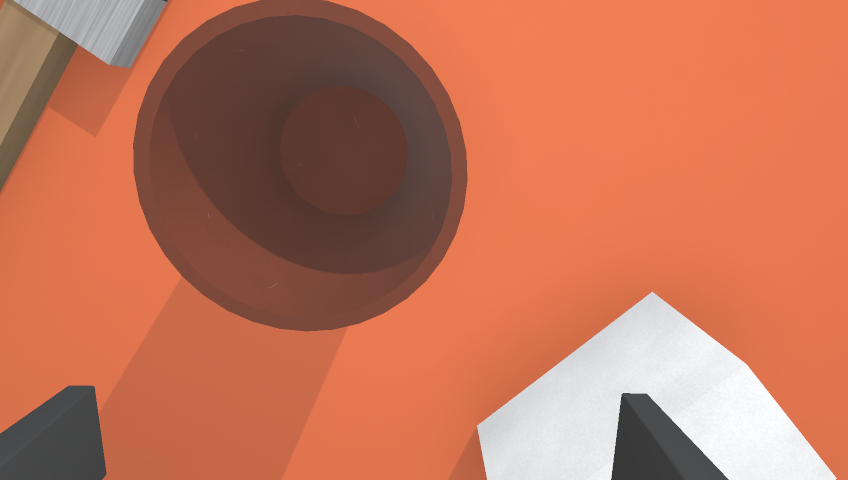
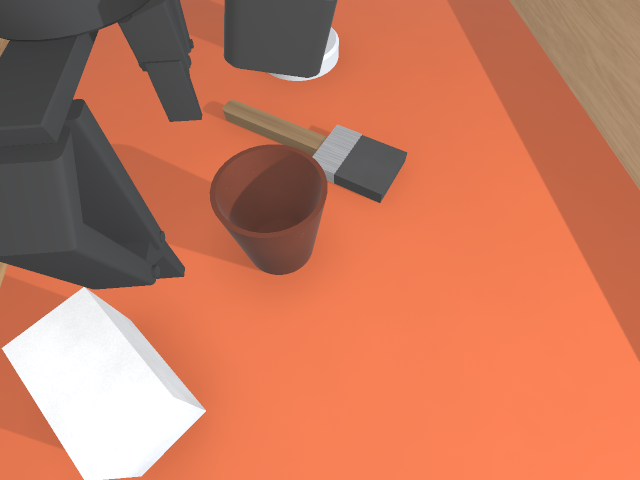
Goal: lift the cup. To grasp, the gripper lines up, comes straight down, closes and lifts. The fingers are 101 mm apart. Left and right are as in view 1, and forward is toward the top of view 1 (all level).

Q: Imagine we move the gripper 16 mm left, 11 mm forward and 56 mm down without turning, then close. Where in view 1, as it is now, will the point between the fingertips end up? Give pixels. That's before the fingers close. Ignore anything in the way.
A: [326, 289]

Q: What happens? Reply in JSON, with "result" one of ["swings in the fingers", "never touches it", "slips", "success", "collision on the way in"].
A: {"result": "slips"}
